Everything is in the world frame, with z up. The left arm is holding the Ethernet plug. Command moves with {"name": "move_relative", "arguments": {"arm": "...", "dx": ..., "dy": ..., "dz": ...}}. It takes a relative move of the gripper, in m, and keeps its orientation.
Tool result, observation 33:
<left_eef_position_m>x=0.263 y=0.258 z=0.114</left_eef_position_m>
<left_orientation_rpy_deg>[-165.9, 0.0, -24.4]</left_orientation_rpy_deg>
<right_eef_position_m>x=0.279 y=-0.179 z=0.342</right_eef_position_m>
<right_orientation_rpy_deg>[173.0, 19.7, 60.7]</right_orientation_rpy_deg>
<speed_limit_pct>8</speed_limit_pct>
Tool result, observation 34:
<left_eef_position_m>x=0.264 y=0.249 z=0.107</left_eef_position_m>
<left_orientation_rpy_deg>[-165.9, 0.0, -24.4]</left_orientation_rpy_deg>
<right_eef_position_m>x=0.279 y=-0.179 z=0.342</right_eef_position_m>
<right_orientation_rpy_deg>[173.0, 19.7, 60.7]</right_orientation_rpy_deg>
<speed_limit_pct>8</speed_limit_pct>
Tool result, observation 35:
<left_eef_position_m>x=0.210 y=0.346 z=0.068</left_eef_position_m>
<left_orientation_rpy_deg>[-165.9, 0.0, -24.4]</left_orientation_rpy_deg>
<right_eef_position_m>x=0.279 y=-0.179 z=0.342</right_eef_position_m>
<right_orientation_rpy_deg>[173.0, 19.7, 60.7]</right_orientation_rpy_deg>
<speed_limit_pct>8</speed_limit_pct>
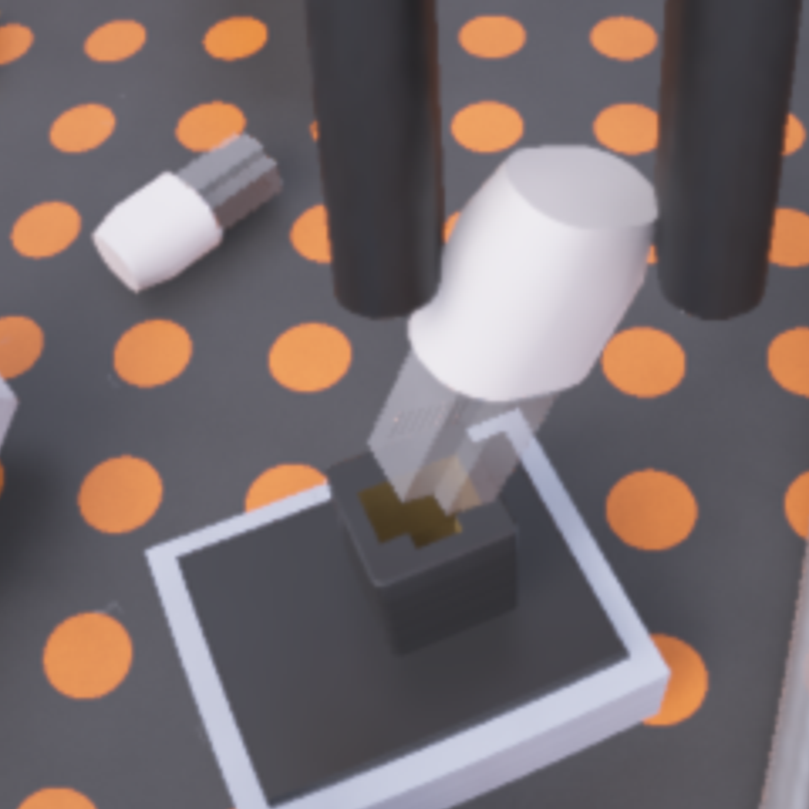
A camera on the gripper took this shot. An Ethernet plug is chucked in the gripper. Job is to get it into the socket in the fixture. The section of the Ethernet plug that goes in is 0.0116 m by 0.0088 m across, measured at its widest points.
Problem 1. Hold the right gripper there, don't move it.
{"name": "move_relative", "arguments": {"arm": "right", "dx": 0.000, "dy": 0.000, "dz": 0.000}}
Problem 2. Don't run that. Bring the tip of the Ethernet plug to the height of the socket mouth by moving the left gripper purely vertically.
{"name": "move_relative", "arguments": {"arm": "left", "dx": 0.000, "dy": 0.000, "dz": -0.024}}
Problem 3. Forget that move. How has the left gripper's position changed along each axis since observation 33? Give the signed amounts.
x=-0.053 y=0.088 z=-0.046
